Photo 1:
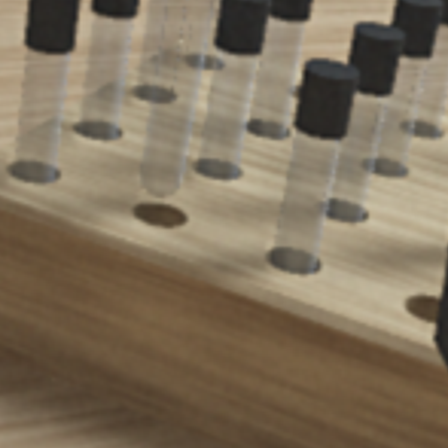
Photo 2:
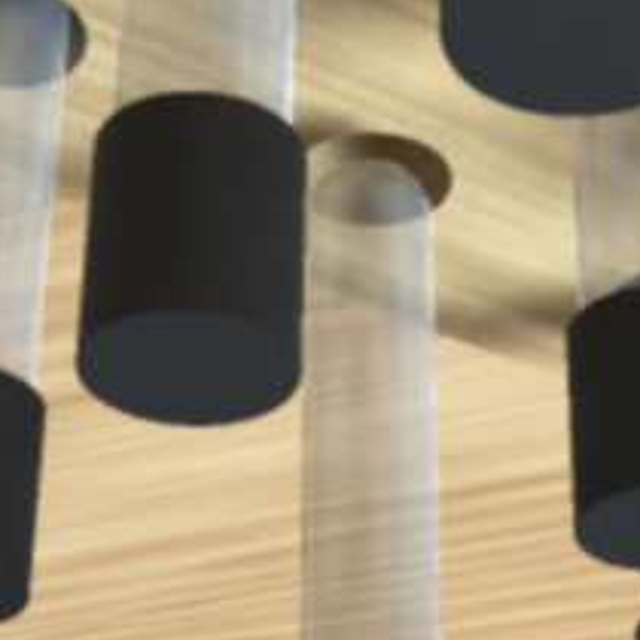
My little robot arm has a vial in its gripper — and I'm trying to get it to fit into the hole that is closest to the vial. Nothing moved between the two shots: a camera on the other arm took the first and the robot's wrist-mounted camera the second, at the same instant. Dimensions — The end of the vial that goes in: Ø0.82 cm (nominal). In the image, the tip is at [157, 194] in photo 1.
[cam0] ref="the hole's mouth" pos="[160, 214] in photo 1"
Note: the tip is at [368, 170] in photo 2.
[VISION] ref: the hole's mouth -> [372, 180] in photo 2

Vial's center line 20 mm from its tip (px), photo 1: [174, 99]
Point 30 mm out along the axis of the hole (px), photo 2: [369, 582]
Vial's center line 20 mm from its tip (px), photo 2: [369, 443]
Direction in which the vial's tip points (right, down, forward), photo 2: [0.00, -0.90, 0.44]
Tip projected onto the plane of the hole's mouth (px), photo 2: [368, 144]
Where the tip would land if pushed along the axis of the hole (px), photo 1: [155, 205]
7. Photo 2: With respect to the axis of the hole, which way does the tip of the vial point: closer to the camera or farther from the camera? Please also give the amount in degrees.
2° closer
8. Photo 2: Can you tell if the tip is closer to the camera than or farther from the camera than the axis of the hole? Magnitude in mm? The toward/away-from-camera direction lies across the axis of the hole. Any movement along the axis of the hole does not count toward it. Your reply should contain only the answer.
4.1 mm closer
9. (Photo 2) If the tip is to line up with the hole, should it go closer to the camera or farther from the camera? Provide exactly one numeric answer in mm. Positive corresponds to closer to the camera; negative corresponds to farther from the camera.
-4.1
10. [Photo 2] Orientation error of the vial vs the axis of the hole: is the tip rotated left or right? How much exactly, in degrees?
1° left
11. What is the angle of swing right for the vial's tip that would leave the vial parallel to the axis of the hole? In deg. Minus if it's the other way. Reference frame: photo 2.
1
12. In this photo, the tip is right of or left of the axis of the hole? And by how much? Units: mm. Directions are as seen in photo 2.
0.3 mm left
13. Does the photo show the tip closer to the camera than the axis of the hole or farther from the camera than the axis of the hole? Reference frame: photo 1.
Farther
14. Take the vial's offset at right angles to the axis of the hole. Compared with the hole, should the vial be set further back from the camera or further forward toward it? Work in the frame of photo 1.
Further forward
